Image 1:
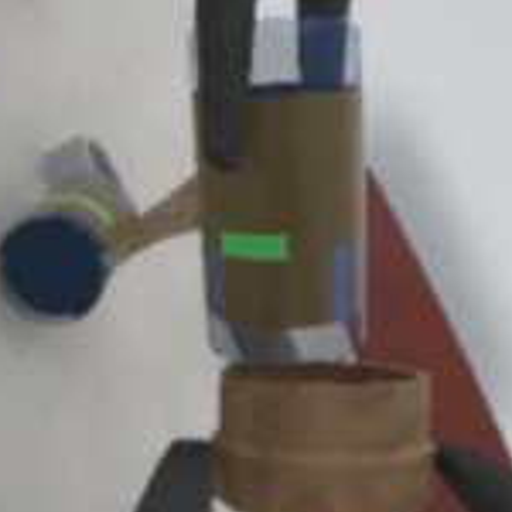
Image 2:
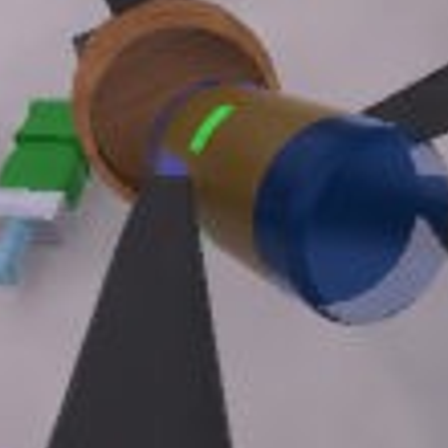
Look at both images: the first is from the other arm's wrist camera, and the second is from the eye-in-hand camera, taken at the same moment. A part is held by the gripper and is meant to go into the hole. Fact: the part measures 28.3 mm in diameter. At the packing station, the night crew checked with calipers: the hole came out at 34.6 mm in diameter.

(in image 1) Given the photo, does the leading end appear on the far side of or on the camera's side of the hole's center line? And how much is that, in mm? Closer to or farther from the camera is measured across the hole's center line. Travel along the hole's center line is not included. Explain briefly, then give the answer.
Image 1: leading end at (286, 346), hole at (325, 372)
Image 2: leading end at (212, 153), hole at (182, 117)
Let g be the gap along the axis, d the offset away from image 1's camera, and s the offset to the right in image 1
s ≈ -7.2 mm
In image 1 it looks 4.3 mm out along the axis: 0.99 g + 0.12 d = 4.3
In image 2 it looks 2.4 mm across the axis (right is positive): -1.0 d + 0.08 s = 2.4
Solving: g = 4.7 mm, d = -3.0 mm
Answer: 3.0 mm to the camera's side

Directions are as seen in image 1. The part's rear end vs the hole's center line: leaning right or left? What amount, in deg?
2 degrees left

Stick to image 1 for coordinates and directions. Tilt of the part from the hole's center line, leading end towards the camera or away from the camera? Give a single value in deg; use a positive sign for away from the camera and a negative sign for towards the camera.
17
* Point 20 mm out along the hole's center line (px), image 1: (328, 262)
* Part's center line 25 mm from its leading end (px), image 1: (282, 210)
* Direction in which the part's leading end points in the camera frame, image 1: [0.08, 0.91, 0.40]
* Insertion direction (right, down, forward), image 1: [-0.01, 0.99, 0.13]
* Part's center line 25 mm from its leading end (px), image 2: (273, 181)
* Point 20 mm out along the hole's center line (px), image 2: (193, 142)
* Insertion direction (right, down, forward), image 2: [-0.03, -0.22, 0.98]
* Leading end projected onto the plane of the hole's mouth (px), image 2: (209, 147)
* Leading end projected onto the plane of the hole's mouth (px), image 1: (286, 372)

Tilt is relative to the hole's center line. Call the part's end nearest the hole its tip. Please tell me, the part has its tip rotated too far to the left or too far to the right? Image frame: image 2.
Too far to the left.

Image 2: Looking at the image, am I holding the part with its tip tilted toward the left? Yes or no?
Yes
